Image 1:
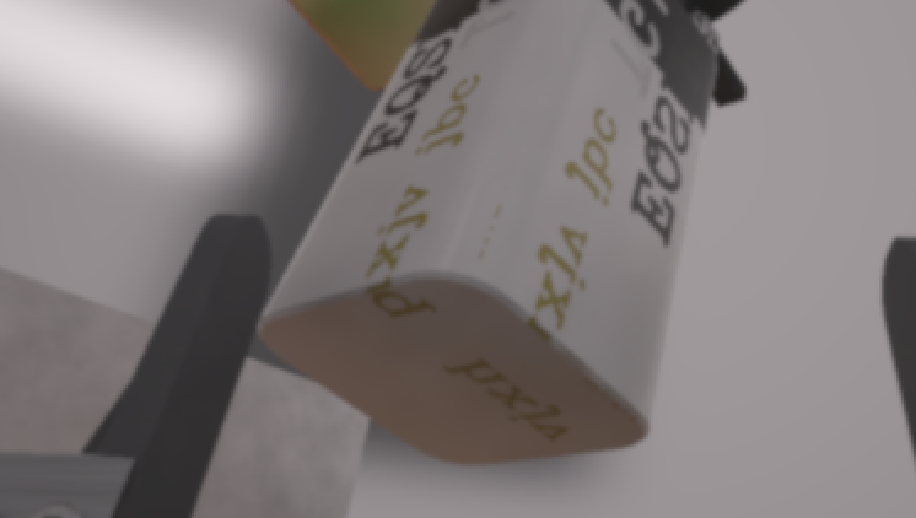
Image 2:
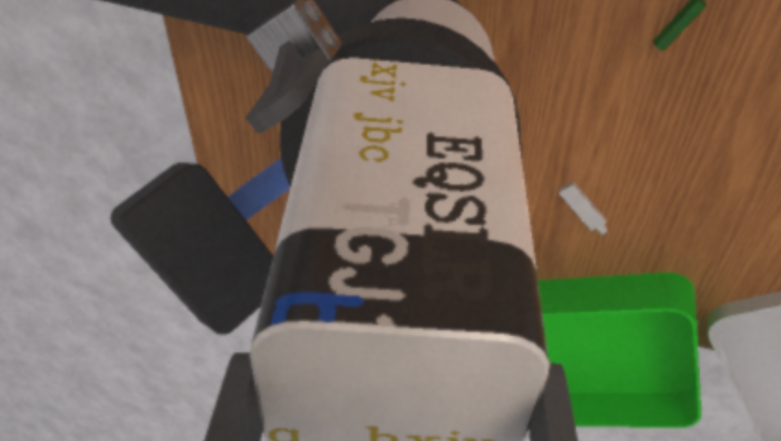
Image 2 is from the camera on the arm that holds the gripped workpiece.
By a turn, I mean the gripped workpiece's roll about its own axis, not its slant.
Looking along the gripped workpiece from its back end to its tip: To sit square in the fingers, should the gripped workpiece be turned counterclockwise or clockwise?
Counterclockwise

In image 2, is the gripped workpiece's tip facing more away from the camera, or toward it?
Away

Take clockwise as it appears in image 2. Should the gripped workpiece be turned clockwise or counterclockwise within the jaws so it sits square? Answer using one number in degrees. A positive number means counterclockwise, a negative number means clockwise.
3

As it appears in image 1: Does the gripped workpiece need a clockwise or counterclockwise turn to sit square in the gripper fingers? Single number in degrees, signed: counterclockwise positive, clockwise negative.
-3
